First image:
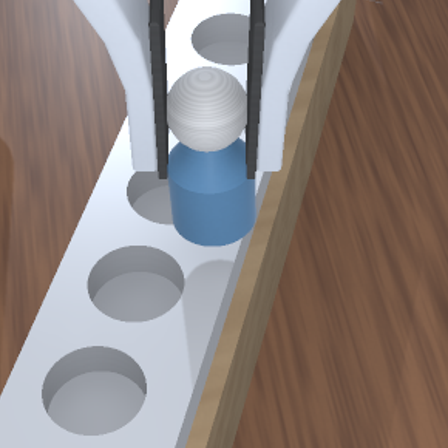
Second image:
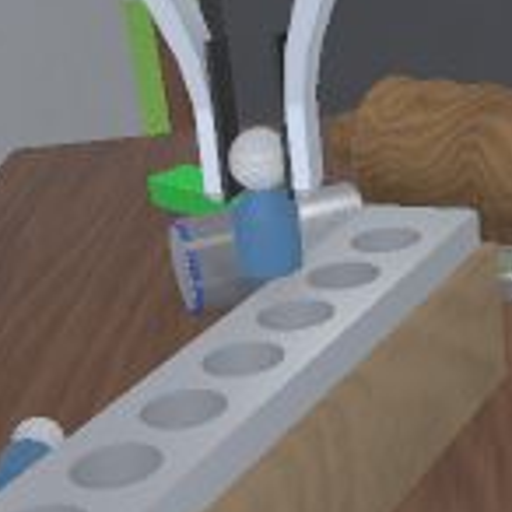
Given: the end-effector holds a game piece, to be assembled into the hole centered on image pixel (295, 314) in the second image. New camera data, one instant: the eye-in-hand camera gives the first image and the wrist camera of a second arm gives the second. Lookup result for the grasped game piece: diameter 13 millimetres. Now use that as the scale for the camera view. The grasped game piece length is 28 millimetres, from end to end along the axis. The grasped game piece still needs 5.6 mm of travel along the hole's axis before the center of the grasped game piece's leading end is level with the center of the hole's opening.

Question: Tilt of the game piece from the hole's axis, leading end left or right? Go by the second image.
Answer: Left
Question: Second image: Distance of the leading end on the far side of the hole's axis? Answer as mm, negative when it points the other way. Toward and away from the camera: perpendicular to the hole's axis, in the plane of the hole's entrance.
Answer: 12.4
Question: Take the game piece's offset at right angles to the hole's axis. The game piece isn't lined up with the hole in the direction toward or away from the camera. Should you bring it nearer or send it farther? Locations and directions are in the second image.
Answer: Nearer
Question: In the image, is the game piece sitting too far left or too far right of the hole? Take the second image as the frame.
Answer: Left
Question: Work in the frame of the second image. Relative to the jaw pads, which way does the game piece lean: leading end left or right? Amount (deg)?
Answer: 3 degrees left
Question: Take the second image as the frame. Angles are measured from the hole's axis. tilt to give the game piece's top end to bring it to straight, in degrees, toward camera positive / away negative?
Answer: -3°
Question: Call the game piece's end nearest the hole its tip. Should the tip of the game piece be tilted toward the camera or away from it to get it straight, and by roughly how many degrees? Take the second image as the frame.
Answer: Toward the camera, 3°
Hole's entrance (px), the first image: (171, 190)
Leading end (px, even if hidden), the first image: (214, 217)
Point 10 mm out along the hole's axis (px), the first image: (170, 147)
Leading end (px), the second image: (270, 266)
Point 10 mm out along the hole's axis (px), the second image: (289, 265)
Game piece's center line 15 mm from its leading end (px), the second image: (263, 194)
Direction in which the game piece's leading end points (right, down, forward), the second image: [0.08, 0.88, 0.47]
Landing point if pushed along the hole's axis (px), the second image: (274, 293)
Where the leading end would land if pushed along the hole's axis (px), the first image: (214, 240)
